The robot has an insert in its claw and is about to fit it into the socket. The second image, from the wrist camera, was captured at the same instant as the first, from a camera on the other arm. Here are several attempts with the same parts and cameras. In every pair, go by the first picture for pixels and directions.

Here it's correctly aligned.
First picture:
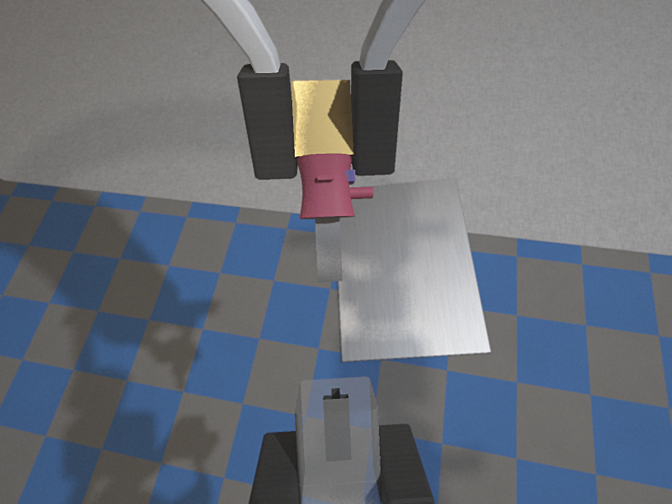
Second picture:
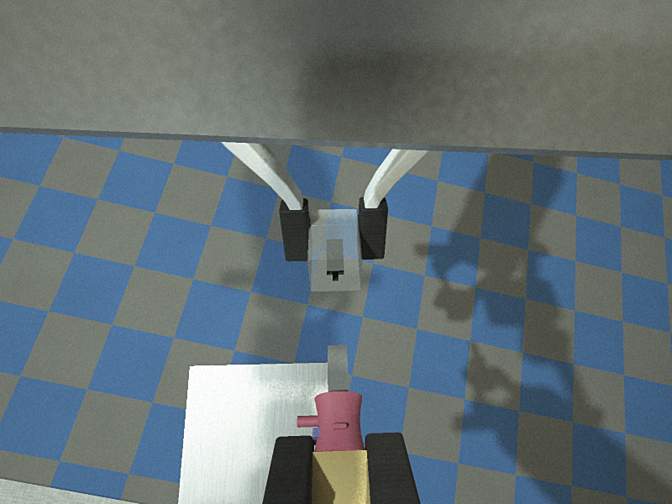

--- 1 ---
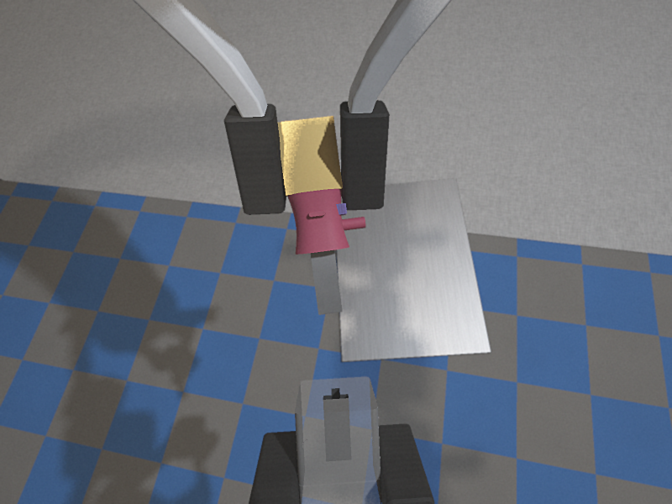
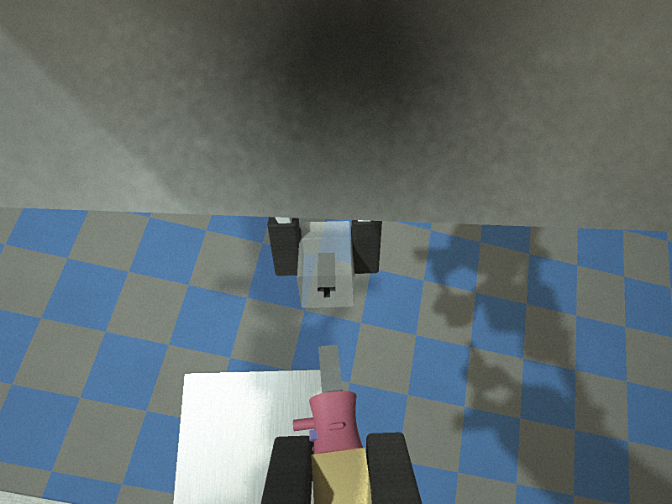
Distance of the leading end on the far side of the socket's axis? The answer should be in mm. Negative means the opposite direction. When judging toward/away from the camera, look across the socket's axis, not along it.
1.3
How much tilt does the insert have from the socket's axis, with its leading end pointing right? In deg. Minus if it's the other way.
4.7

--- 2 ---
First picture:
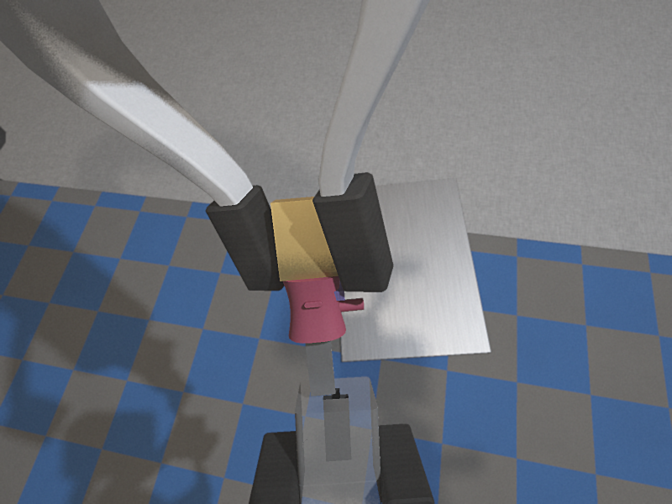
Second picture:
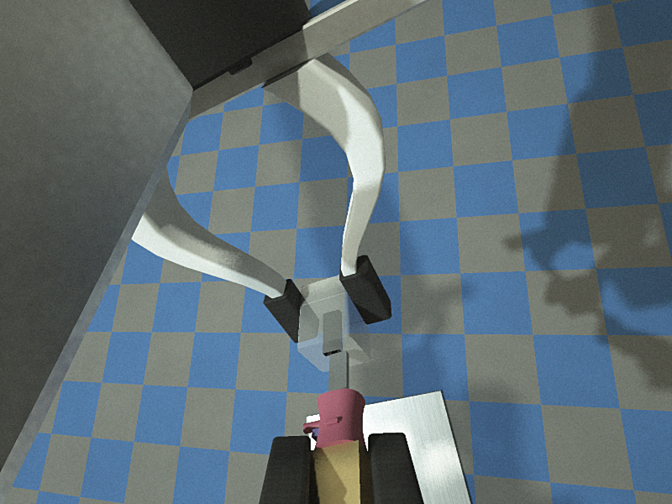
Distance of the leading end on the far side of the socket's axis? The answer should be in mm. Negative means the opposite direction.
-1.2
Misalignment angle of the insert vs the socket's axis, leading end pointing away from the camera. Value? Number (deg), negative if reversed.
9.7
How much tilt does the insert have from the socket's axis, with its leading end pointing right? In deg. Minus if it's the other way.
2.5

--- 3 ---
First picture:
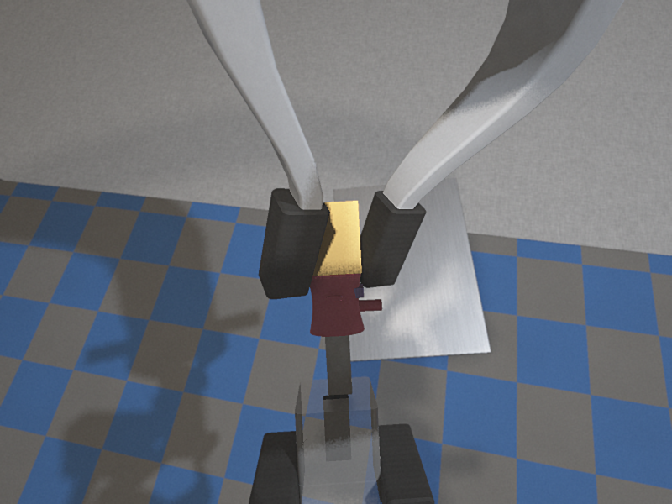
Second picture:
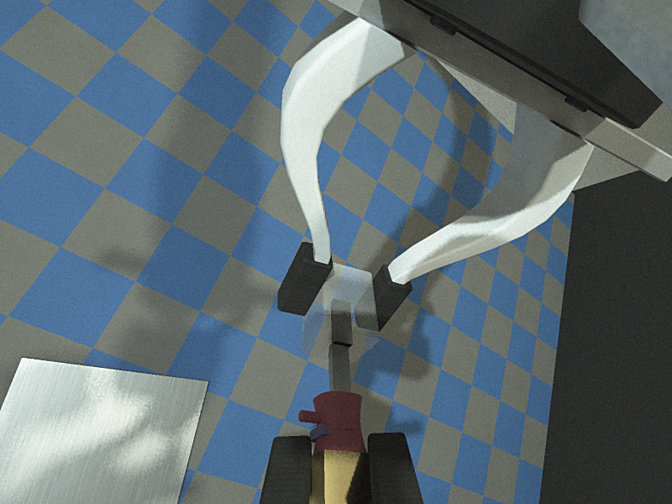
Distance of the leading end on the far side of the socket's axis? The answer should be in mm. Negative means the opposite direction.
0.2
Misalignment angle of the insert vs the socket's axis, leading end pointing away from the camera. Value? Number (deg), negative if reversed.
0.0
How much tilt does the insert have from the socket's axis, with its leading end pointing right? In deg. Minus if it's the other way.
0.6
